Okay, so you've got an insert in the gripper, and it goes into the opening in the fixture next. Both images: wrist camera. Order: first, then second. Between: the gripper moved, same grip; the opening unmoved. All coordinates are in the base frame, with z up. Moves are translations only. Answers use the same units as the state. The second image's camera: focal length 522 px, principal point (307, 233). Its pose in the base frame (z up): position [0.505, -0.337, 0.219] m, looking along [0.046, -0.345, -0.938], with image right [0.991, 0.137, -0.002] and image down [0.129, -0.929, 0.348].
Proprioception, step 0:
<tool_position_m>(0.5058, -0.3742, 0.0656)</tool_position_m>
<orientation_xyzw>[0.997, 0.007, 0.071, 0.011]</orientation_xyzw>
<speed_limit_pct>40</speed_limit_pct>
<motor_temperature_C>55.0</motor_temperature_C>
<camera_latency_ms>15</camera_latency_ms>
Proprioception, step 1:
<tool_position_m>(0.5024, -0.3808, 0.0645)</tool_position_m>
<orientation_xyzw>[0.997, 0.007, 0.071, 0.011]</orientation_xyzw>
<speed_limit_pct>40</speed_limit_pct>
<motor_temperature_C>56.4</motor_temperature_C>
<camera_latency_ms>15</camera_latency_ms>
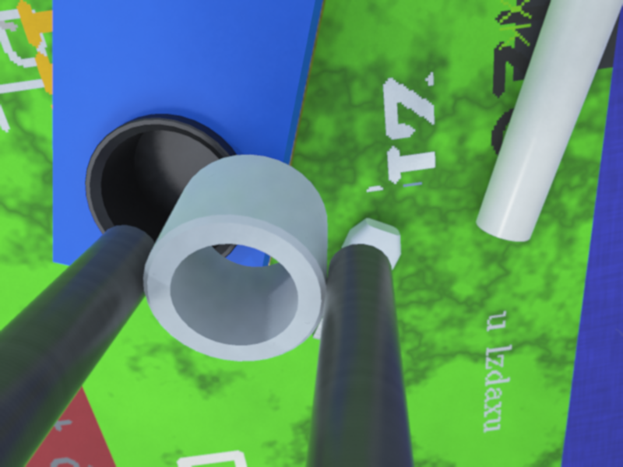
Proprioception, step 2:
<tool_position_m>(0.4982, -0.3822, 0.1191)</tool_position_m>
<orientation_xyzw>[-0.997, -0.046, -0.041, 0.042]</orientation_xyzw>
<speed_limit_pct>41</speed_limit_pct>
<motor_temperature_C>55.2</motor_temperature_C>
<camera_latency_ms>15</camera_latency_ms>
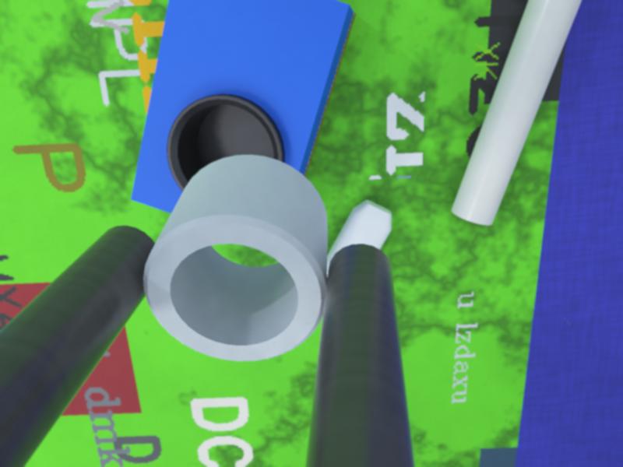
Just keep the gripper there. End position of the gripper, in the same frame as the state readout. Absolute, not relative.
(0.4982, -0.3822, 0.1191)
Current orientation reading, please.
[-0.997, -0.046, -0.041, 0.042]
